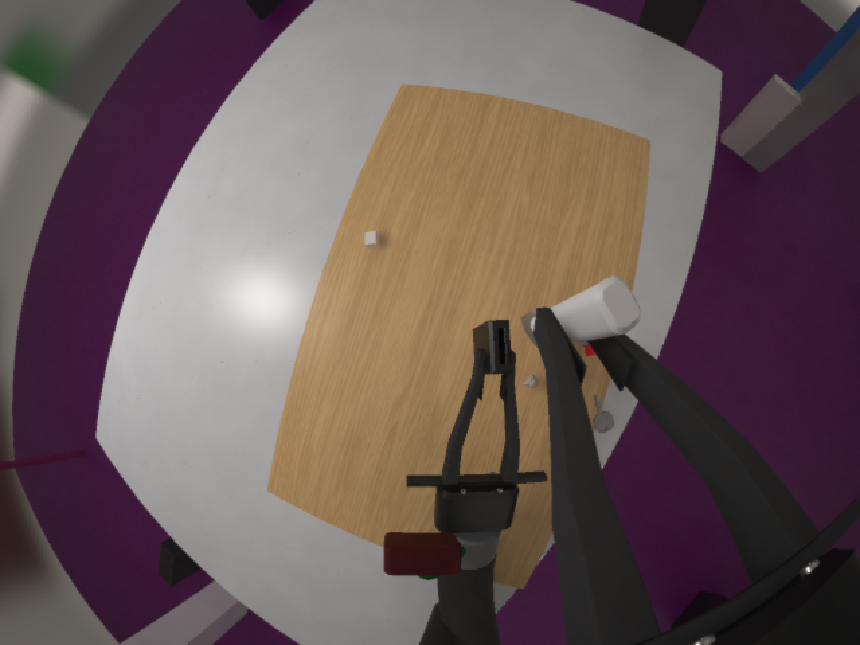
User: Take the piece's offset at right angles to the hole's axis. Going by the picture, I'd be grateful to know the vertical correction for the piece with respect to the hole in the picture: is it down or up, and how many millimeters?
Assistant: Down, 2.6 mm
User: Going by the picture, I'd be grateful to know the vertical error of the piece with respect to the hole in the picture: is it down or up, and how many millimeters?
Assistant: Up, 2.6 mm
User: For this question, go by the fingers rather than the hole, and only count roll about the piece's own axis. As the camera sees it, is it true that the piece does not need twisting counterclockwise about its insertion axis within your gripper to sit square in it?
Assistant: Yes
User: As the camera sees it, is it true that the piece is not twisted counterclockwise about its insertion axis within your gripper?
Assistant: No
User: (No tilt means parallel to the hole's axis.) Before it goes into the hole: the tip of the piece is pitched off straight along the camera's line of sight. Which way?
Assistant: Away from the lens
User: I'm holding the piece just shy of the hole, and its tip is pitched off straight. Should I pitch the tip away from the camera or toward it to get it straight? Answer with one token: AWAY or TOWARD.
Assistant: TOWARD
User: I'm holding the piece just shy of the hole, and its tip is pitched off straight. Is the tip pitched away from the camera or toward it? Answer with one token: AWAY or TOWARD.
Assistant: AWAY
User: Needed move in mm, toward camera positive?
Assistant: 2.9 mm
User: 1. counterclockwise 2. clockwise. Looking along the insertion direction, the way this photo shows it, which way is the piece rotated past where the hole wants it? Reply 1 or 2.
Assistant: 1
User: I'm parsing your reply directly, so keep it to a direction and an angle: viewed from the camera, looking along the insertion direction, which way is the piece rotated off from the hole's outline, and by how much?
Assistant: counterclockwise 28.8°
